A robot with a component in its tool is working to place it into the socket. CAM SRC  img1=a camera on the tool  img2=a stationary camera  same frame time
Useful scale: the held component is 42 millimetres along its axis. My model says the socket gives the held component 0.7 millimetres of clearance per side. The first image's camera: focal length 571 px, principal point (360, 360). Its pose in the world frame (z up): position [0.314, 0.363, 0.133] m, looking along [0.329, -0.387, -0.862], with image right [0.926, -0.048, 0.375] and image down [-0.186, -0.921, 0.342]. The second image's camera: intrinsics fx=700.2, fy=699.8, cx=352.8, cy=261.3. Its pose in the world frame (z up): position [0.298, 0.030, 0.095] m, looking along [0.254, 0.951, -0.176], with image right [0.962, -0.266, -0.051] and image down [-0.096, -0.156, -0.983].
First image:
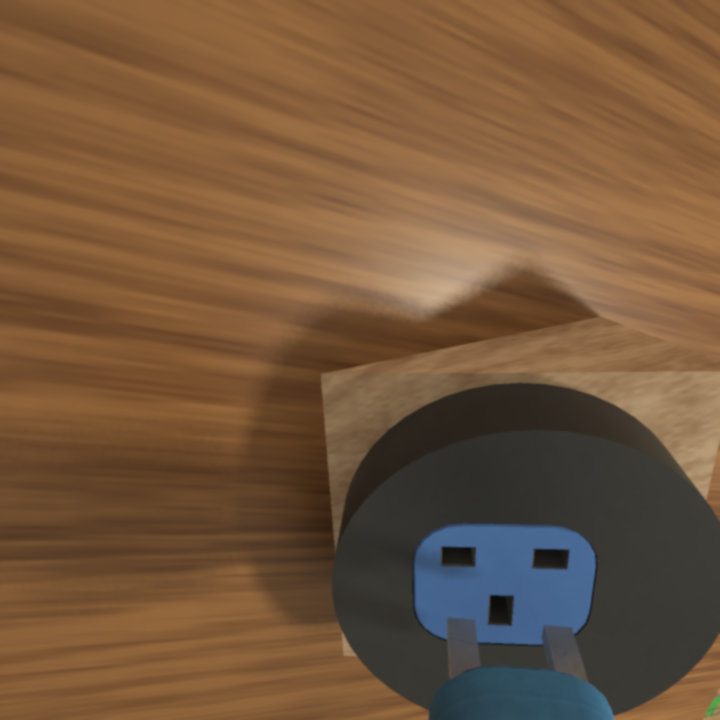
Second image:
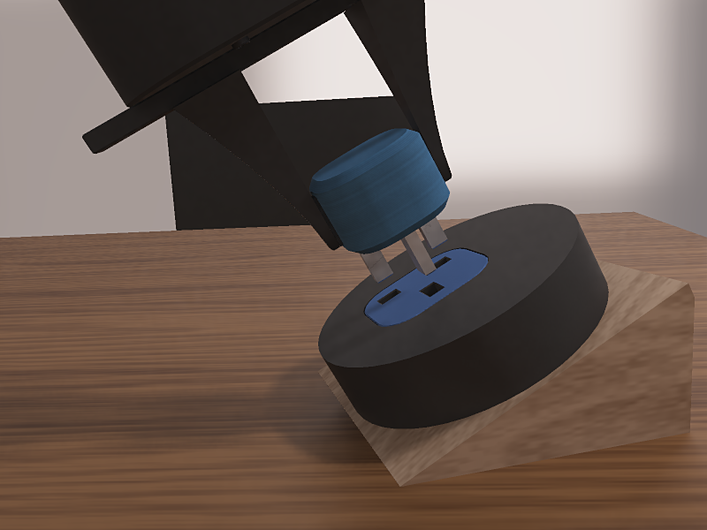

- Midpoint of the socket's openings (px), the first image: (501, 587)
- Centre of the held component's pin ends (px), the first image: (503, 656)
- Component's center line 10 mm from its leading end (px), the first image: (509, 694)
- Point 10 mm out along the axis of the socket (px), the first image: (507, 620)
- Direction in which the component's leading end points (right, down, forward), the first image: [0.09, -0.39, 0.92]
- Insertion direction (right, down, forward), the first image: [0.09, -0.39, 0.92]
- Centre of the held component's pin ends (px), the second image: (420, 266)
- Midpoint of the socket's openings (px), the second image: (423, 285)
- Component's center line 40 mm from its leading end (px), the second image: (361, 160)
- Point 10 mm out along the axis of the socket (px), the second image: (410, 261)
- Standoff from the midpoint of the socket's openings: 1.0 cm
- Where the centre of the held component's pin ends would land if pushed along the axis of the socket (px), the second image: (434, 292)
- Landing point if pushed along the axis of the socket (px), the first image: (497, 621)
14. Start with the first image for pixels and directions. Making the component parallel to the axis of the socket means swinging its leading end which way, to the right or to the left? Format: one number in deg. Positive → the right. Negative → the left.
0
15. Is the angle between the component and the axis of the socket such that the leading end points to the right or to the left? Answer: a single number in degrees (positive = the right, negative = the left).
0
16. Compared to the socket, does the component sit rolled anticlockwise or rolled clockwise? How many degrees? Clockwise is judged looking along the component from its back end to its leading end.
Clockwise, 3°
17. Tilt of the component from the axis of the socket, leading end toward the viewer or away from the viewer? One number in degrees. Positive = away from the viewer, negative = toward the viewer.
0
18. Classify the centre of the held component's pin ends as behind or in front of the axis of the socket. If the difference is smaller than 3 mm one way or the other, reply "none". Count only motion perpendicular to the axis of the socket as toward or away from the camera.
Behind
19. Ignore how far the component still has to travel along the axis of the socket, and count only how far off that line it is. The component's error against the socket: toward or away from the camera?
Away
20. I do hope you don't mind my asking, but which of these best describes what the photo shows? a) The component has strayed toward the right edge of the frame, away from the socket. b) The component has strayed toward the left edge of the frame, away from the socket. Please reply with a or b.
b
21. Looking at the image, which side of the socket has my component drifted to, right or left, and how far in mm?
Left, 2 mm
